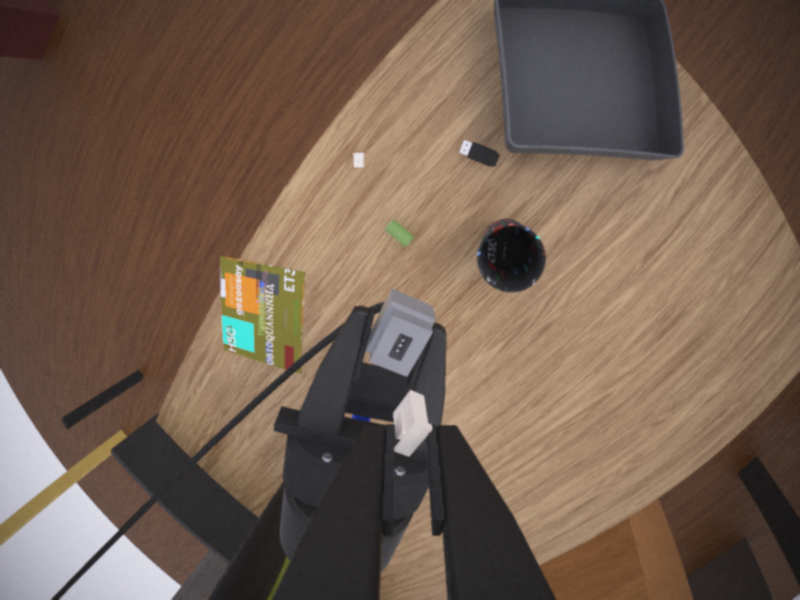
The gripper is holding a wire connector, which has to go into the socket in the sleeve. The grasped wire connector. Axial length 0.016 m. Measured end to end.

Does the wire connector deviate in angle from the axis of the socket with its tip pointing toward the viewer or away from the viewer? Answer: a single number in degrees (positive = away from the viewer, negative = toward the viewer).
-1
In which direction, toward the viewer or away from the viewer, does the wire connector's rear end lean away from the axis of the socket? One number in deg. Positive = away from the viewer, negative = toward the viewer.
1
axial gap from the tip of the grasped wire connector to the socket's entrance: 30 mm
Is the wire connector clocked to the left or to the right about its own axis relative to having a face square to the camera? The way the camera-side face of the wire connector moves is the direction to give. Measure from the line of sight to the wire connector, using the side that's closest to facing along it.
right
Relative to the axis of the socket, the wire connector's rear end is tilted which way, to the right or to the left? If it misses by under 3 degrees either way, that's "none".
none
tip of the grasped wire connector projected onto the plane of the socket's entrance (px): (406,355)
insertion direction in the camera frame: [0.01, -0.37, 0.93]
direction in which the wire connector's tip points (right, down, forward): [-0.03, -0.38, 0.92]
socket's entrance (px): (400,347)
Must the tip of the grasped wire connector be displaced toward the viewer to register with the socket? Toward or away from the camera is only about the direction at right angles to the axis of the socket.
yes
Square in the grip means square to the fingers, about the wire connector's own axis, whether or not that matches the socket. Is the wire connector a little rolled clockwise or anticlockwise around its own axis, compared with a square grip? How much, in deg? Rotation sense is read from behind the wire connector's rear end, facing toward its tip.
clockwise, 30 degrees
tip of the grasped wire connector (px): (408,404)
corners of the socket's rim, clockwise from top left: (400,332), (413,338), (400,361), (387,356)
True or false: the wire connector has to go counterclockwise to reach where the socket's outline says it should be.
True.
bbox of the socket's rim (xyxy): [387, 332, 413, 361]
